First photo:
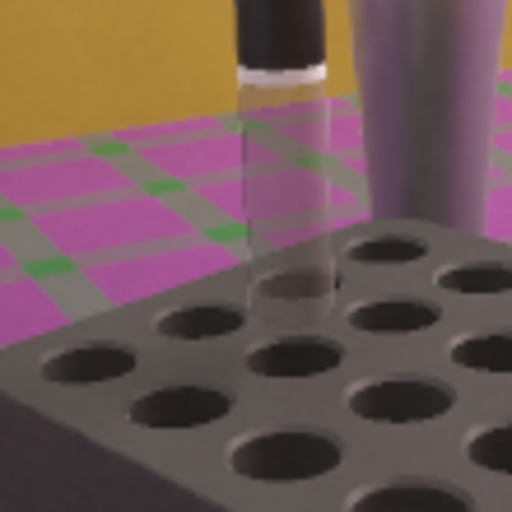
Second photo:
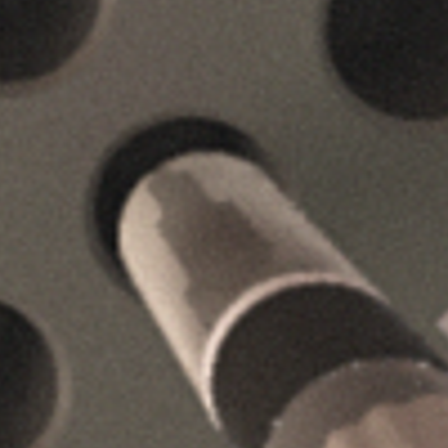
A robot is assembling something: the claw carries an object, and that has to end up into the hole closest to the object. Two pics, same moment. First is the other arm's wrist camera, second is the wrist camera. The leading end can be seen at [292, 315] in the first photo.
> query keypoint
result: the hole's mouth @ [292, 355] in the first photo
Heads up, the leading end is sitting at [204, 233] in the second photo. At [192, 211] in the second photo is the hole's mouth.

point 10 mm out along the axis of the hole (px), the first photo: [289, 291]
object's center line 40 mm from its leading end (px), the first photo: [280, 41]
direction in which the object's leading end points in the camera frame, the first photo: [0.03, 0.92, 0.39]
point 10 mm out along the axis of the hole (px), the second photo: [217, 243]
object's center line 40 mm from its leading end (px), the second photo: [328, 398]
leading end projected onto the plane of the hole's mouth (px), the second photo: [189, 213]
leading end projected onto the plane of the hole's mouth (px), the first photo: [294, 354]
